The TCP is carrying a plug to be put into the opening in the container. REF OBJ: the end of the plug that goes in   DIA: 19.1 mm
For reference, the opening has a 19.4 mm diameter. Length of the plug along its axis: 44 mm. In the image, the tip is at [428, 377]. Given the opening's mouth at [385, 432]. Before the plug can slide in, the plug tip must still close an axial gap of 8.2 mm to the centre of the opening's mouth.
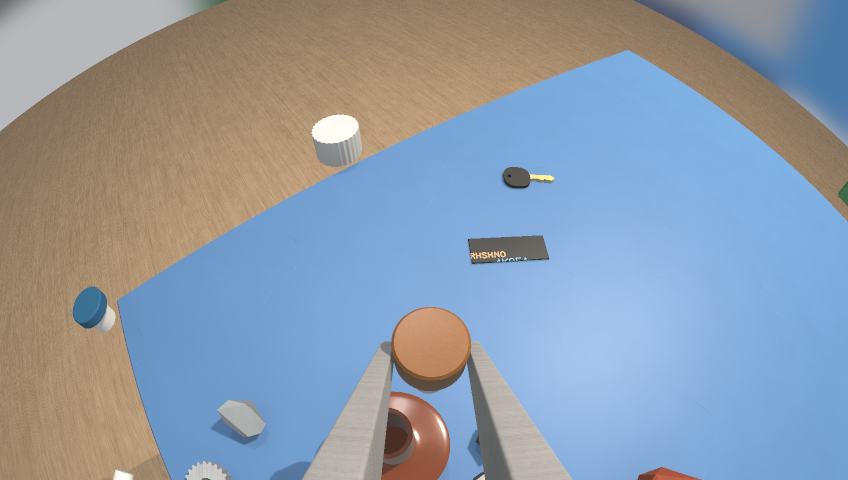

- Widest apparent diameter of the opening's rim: 44 px
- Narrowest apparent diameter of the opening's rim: 42 px
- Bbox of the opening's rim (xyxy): [363, 411, 407, 454]
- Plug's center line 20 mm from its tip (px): [429, 363]
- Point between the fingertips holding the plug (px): [430, 348]
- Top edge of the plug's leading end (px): [428, 362]
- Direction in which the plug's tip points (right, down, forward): [-0.01, 0.59, 0.81]
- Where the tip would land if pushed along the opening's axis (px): [428, 382]
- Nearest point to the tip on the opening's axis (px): [383, 430]
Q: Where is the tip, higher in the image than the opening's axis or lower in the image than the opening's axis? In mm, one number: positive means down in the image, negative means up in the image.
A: -23.5
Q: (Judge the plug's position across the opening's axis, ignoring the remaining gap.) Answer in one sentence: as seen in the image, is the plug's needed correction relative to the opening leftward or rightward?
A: Its needed correction is leftward.
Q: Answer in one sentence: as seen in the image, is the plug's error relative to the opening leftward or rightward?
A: Its error is rightward.
